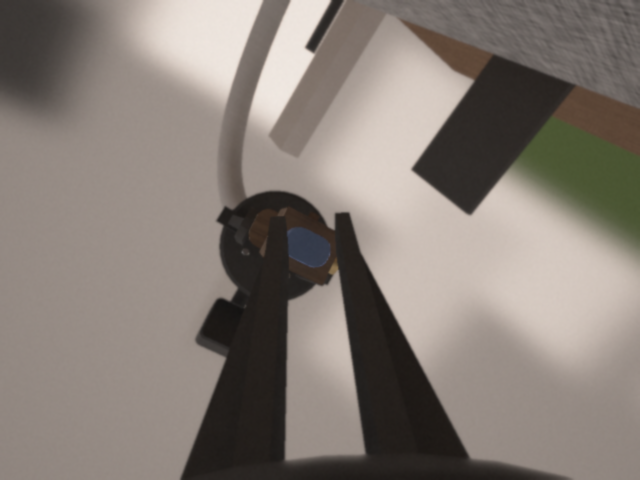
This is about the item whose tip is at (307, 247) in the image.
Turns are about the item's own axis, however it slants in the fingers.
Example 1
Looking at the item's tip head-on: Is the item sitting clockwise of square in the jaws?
no

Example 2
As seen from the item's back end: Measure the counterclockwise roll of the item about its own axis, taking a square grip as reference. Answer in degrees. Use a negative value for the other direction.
-4
